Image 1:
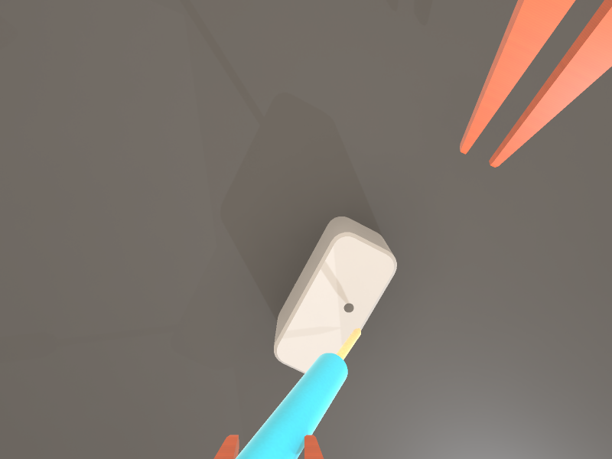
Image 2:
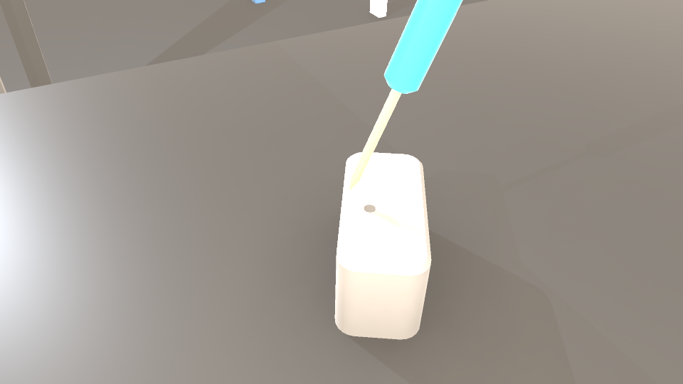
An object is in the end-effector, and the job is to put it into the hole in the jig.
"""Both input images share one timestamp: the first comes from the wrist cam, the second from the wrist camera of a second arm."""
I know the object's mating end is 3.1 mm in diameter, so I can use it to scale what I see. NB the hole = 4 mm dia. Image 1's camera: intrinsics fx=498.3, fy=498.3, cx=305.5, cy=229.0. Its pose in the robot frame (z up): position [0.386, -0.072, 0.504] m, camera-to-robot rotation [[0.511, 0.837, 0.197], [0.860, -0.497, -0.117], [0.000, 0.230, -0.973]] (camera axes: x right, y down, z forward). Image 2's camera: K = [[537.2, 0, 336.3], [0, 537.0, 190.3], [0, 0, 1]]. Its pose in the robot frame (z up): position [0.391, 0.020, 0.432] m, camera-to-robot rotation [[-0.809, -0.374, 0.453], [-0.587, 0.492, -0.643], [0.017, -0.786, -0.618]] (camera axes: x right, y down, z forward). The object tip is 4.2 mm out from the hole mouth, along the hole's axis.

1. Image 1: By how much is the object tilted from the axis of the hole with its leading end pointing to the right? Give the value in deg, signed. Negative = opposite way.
+17

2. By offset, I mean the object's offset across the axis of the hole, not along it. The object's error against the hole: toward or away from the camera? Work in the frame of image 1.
Away

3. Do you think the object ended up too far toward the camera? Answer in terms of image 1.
No

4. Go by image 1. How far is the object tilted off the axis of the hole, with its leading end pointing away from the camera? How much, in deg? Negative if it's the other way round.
+10
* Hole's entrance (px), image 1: (348, 307)
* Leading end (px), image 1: (359, 328)
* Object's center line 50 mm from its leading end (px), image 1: (322, 381)
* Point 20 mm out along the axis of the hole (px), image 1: (353, 329)
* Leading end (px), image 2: (350, 189)
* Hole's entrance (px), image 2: (369, 208)
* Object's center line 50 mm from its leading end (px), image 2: (415, 52)
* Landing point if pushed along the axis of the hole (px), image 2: (349, 199)
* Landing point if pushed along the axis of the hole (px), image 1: (358, 324)

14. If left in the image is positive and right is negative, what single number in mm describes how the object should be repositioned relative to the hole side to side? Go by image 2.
-7 mm

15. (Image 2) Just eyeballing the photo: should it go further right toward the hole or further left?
It should go further right.

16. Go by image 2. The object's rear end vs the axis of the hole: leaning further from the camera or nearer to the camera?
Further

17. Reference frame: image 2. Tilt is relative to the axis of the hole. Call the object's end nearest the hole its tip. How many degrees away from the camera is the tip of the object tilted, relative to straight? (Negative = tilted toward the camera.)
-4°
